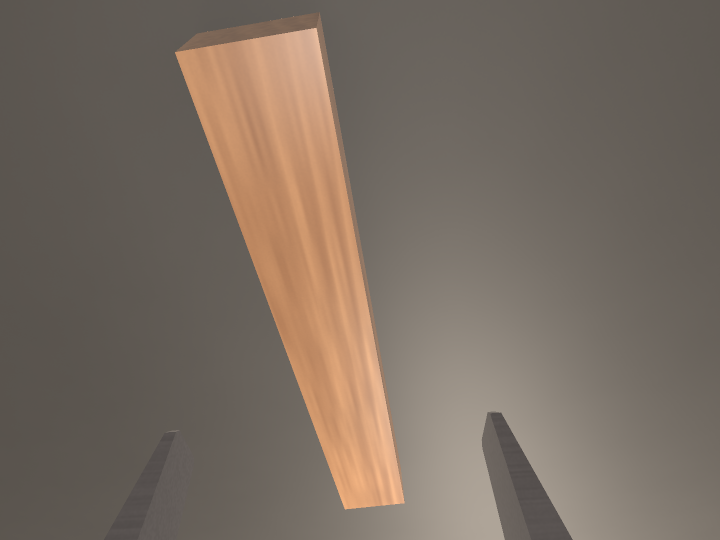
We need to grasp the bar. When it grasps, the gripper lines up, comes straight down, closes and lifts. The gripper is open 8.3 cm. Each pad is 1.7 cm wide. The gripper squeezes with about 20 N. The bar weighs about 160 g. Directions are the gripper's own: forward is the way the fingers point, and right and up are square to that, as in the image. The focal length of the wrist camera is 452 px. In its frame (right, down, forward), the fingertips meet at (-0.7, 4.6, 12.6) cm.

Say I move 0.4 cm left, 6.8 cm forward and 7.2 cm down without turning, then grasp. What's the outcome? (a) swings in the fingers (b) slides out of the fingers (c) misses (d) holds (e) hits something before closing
d

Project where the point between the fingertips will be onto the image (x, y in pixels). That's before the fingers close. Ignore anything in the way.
(340, 392)
